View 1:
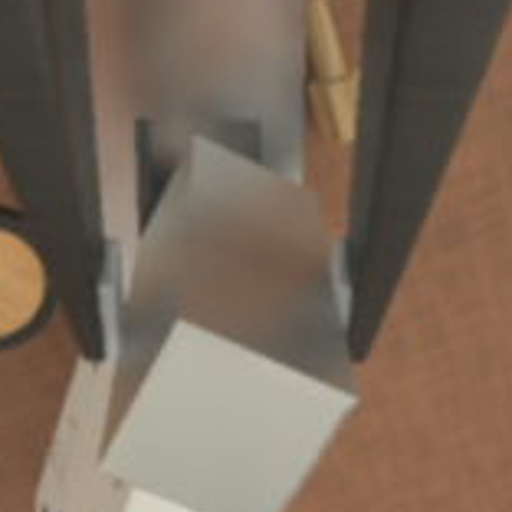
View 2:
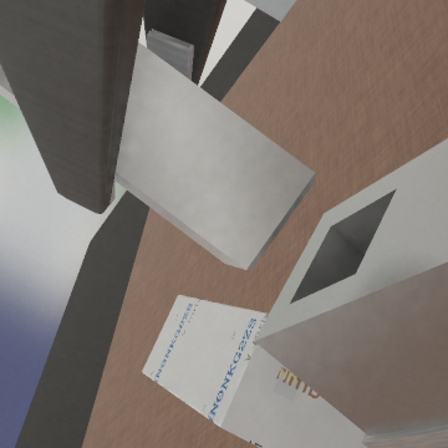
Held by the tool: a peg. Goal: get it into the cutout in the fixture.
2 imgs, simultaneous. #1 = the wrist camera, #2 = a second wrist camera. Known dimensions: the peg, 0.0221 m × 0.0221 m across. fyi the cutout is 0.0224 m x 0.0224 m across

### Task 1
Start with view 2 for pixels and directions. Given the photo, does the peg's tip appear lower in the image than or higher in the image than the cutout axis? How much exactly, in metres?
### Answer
Lower, 0.0053 m
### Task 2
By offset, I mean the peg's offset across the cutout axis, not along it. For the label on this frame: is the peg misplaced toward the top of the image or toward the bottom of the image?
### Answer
Bottom
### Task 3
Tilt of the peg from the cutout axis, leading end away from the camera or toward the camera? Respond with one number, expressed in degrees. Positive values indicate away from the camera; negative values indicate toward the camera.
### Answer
-1
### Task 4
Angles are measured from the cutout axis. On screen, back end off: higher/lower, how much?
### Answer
Lower, 3°
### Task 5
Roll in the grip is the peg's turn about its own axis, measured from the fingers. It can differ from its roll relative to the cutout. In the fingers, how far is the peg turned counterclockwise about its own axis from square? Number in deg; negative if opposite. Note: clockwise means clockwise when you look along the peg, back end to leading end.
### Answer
-27
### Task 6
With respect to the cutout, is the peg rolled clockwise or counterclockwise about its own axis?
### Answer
Clockwise
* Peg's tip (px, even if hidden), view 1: (224, 217)
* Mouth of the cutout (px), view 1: (198, 180)
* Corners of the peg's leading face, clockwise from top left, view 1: (197, 140), (305, 192), (250, 289), (146, 241)
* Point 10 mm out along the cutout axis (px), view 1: (195, 197)
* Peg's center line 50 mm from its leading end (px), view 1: (224, 367)
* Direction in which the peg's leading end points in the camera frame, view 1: [0.01, -0.46, 0.89]
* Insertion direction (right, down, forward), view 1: [0.03, -0.42, 0.91]
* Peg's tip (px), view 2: (271, 224)
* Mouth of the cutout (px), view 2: (341, 247)
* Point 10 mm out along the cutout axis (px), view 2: (302, 215)
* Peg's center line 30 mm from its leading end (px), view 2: (149, 133)
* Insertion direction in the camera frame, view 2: [0.77, 0.64, -0.02]
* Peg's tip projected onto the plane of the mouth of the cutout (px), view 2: (326, 269)
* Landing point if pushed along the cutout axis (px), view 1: (226, 191)
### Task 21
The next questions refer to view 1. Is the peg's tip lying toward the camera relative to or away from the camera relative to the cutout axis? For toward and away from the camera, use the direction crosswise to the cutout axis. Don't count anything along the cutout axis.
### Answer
Away
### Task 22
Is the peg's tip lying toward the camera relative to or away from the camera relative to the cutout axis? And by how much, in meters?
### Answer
Away, 0.0015 m
